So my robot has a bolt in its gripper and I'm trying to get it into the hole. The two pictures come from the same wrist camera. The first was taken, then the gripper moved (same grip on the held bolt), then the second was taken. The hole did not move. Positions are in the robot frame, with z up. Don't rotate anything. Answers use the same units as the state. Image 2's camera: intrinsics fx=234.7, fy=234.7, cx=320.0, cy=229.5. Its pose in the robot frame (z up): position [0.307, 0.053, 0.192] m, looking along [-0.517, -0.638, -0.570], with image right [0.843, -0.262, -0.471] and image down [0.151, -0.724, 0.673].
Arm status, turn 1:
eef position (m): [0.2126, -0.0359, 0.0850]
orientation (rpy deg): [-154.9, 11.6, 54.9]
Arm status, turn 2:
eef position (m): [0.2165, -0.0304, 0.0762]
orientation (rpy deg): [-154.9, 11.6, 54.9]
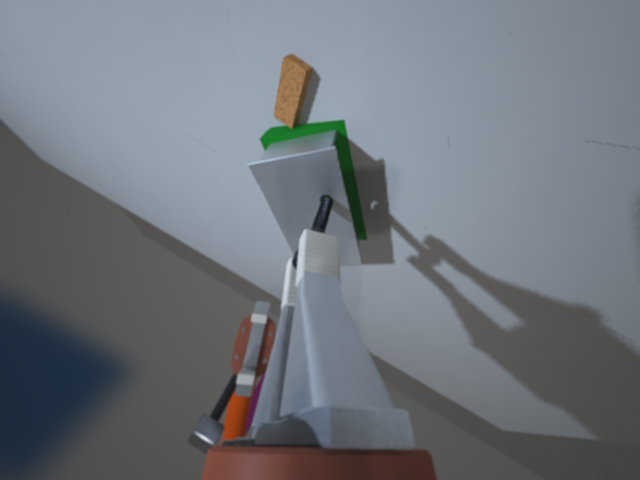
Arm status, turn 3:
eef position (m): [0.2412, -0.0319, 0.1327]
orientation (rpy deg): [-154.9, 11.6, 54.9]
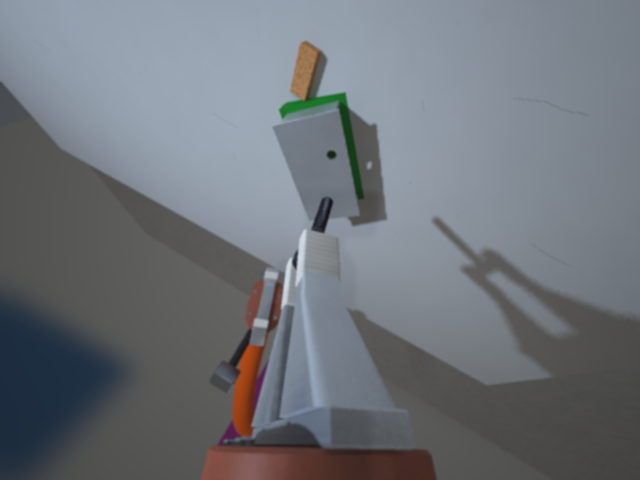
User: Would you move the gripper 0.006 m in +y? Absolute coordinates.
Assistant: [0.2412, -0.0259, 0.1327]
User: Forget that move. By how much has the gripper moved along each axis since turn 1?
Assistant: [0.0286, 0.0040, 0.0477]
